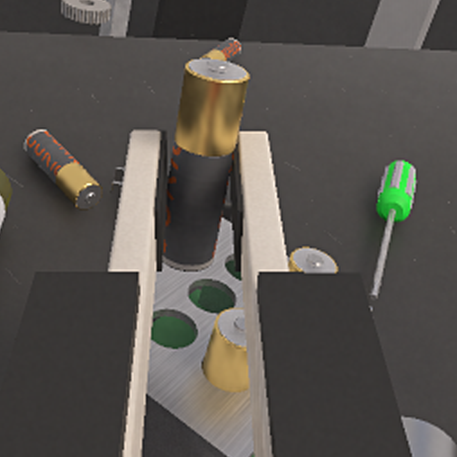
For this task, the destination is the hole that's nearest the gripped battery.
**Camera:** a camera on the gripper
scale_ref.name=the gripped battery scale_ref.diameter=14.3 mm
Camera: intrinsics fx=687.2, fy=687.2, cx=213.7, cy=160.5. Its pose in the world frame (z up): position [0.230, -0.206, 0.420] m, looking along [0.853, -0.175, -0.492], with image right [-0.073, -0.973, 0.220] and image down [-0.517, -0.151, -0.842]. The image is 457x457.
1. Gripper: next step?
Tilt the gripped battery's upper end 4° right and 3° to the near side, pivoting on its leading end. Shift the gripped battery 1.2 mm right and 0.6 mm to the far side. Then push it straight in.

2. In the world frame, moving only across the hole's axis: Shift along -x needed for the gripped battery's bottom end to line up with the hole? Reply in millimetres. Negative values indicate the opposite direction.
-0.4

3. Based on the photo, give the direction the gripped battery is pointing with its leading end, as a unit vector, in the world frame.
[-0.07, -0.06, -1.00]

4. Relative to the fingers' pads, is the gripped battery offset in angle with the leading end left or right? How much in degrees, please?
Left, 8°

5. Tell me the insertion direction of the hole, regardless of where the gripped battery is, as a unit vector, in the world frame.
[0.00, 0.00, -1.00]

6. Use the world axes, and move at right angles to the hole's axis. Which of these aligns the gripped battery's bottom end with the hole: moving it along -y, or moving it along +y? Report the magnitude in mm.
-y, 1.3 mm
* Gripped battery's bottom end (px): (185, 255)
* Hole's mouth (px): (171, 328)
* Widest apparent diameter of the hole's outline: 54 px
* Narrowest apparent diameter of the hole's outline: 38 px
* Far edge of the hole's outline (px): (175, 310)
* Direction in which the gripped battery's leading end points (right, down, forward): [-0.16, 0.88, 0.44]
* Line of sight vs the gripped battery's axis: 56°
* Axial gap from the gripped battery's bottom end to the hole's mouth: 25.4 mm
